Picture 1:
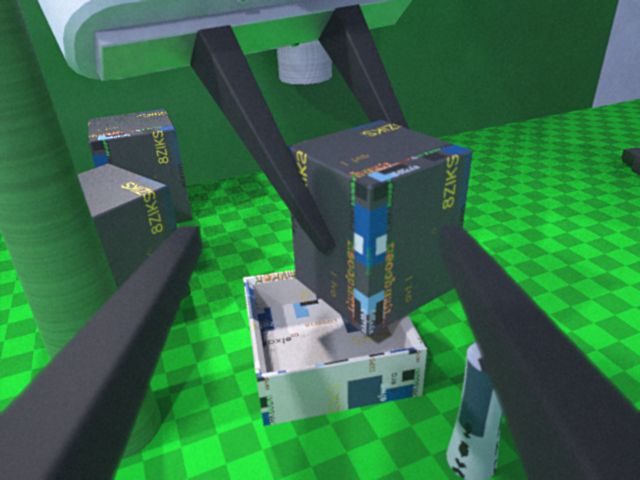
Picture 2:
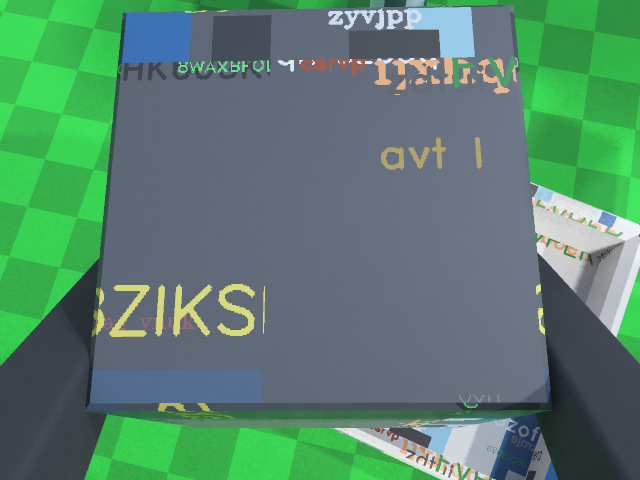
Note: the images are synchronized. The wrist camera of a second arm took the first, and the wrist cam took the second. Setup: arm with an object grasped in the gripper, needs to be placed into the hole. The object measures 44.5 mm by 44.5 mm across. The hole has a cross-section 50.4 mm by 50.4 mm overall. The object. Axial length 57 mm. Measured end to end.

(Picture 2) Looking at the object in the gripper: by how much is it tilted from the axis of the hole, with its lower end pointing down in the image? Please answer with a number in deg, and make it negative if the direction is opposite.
0.0
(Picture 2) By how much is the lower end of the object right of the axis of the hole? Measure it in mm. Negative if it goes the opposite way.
-23
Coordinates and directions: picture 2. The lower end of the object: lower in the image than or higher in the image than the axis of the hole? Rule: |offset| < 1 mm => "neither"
neither
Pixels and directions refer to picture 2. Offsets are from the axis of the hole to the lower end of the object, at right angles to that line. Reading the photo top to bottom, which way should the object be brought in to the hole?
Toward the bottom
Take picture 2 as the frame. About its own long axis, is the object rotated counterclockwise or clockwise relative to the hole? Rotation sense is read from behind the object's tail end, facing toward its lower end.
counterclockwise
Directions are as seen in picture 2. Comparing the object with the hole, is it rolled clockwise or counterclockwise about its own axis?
counterclockwise
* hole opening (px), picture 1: [325, 308]
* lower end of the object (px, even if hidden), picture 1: [373, 284]
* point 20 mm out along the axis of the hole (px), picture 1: [323, 264]
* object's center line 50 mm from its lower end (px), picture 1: [376, 166]
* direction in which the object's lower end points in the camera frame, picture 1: [0.03, 0.86, 0.51]
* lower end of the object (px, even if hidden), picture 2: [327, 301]
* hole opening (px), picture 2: [454, 305]
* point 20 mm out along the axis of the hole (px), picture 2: [474, 279]
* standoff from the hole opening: 1 mm
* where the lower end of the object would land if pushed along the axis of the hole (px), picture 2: [327, 302]
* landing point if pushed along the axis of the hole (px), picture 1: [373, 286]
